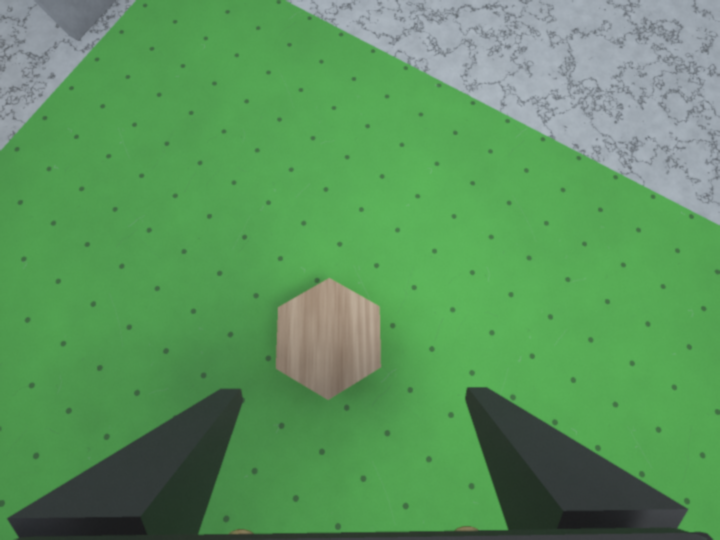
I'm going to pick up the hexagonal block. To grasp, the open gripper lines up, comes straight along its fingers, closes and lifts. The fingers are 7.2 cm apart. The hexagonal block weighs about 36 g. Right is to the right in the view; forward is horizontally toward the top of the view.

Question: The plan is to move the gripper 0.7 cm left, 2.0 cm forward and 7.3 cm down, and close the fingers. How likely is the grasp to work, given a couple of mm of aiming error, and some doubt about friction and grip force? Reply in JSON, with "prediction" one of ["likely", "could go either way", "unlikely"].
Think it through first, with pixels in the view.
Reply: Open fingertips: (279, 326) and (403, 325)
Their height above the table: 0.6 cm
Way in: clear.
The fingers overlap it by 2.2 cm from their tips.
Width at the pads: 5.2 cm
Once gripped, the pads press on it head-on.
Weight: about 36 g
Center of mass: (330, 335)
The pads can hold that.
Answer: {"prediction": "likely"}

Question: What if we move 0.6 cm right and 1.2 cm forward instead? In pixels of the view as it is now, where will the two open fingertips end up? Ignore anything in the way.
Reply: (263, 355) and (481, 354)

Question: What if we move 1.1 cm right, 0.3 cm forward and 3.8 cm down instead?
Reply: (298, 365) and (457, 365)

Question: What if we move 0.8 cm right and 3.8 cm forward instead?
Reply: (272, 278) and (481, 278)

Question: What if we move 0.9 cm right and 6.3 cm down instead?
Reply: (303, 365) and (438, 364)

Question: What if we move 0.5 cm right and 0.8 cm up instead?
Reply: (248, 398) and (491, 397)

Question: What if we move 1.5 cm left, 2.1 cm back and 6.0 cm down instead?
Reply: (255, 410) and (396, 408)

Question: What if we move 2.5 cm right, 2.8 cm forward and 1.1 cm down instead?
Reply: (326, 306) and (516, 306)

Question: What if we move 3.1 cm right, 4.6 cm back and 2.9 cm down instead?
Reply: (341, 499) and (522, 496)
